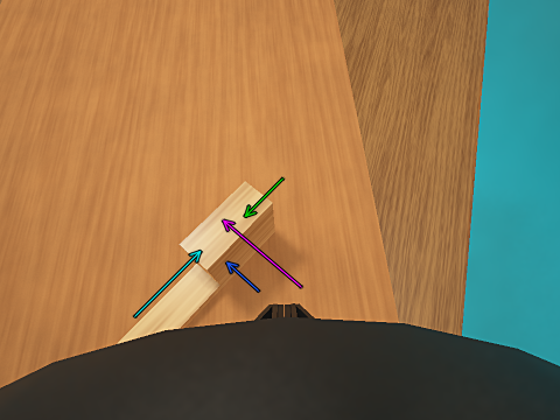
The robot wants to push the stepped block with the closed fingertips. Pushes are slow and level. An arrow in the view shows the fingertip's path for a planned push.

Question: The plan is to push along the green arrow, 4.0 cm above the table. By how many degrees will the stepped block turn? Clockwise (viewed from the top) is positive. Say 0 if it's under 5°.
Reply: 0
